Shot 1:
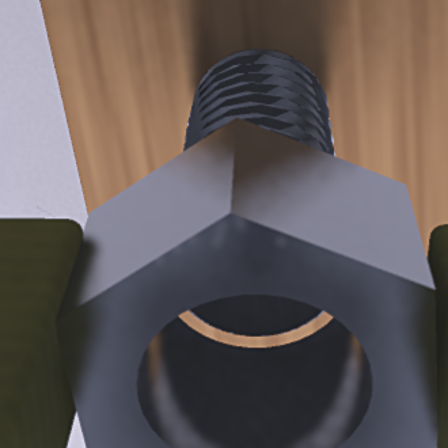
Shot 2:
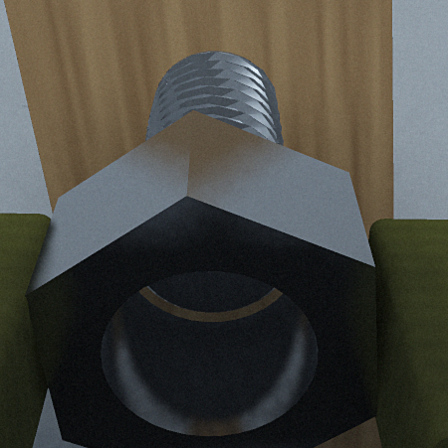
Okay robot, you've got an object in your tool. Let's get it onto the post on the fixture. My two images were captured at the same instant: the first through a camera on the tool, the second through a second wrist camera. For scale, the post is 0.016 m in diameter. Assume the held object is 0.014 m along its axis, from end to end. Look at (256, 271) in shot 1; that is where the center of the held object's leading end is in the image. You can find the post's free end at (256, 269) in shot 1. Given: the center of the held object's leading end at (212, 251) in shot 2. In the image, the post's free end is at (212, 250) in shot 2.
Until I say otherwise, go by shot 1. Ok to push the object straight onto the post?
Yes. It's lined up and straight, so slide it straight on.

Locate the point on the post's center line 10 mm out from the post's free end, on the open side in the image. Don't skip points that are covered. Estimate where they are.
(255, 351)

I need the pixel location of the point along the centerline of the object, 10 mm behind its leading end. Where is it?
(255, 353)

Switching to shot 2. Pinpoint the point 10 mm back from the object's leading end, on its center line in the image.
(210, 326)

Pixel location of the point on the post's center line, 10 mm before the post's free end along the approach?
(210, 324)

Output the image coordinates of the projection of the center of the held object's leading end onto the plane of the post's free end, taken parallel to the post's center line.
(212, 250)

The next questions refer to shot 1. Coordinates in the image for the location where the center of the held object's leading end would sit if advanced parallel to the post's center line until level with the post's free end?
(256, 269)
